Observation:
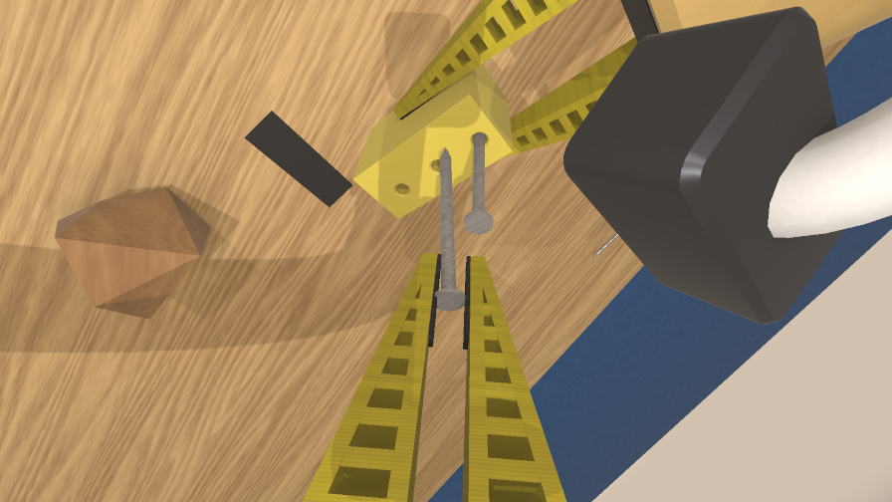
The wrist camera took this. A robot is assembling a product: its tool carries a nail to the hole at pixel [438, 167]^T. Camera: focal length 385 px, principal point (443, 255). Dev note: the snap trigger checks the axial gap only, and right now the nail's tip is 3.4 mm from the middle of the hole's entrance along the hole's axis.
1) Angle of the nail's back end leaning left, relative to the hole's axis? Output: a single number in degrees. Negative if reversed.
-5

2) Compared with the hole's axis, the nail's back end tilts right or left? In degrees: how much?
5 deg right

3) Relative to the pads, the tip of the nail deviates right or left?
left

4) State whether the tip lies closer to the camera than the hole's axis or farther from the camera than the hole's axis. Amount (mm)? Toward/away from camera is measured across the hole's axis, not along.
10.8 mm closer
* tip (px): (445, 148)
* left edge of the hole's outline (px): (431, 166)
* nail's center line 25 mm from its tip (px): (446, 193)
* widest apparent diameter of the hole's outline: 15 px
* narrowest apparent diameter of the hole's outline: 12 px
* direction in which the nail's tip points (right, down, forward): [-0.01, -0.76, 0.65]
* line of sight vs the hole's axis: 36 deg
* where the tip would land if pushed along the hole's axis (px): (446, 143)
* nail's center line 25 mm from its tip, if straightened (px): (440, 193)
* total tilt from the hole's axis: 5 deg
